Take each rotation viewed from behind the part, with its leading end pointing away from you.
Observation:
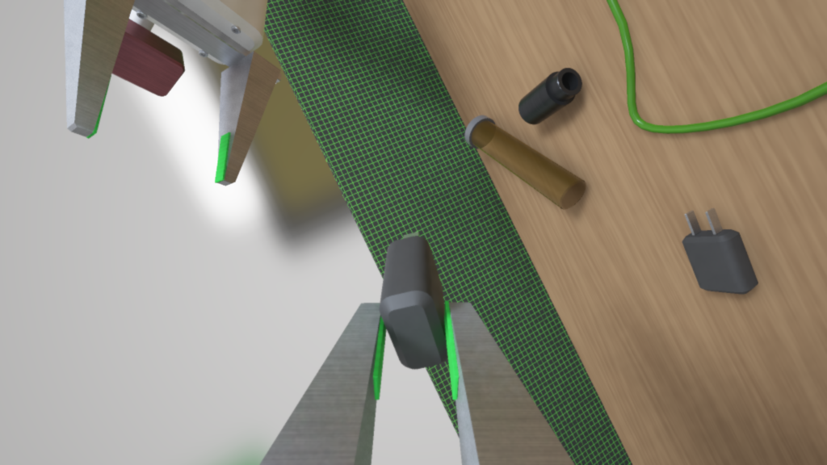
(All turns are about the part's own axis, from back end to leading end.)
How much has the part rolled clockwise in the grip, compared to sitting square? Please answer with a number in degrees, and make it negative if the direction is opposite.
-16
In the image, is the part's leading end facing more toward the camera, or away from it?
away
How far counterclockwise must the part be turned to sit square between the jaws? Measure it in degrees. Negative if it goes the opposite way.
-16
